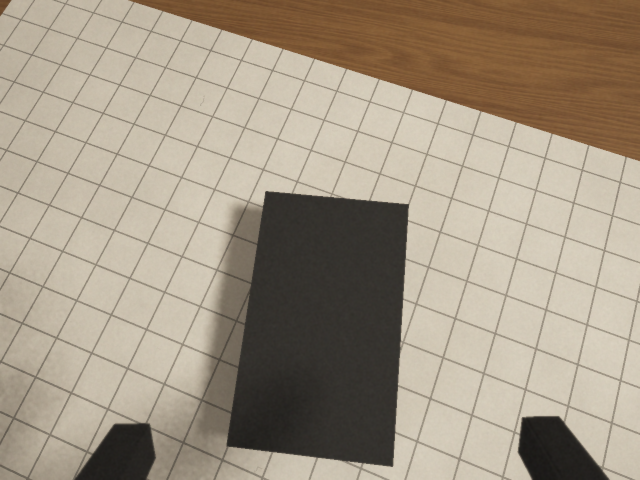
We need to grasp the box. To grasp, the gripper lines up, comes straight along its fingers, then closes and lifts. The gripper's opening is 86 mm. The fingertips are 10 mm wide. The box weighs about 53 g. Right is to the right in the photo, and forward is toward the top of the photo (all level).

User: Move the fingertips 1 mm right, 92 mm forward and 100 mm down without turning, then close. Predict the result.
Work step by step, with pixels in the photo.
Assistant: Open fingertips: [248, 216] and [423, 212]
Their height above the table: 14 mm
Way in: clear.
The fingers overlap it by 22 mm from their tips.
Width at the pads: 68 mm
Once gripped, the pads press on it about 5° from head-on.
Weight: about 53 g
Center of mass: [324, 321]
The pads can hold that.
Answer: It's held firmly, and lifts cleanly.

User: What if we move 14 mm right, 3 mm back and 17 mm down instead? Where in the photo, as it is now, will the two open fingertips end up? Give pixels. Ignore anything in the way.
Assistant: [226, 446] and [550, 441]

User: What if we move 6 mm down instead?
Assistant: [161, 438] and [510, 432]

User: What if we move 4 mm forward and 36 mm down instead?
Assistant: [196, 412] and [474, 407]

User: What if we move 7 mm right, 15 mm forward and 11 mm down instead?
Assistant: [200, 375] and [524, 369]

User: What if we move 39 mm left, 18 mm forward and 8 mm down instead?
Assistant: [27, 364] and [351, 358]
